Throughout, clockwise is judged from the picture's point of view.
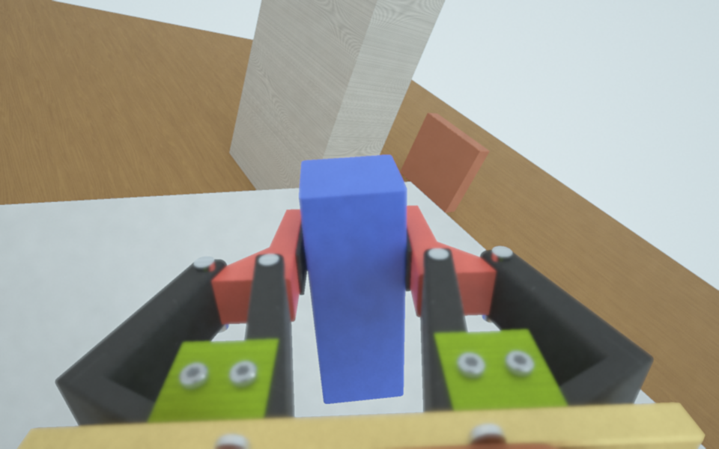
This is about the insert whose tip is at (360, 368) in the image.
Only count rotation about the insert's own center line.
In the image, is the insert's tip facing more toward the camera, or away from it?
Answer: Away

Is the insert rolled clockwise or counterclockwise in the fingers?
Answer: Counterclockwise

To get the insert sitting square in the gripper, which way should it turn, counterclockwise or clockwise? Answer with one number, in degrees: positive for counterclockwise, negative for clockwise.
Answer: -4
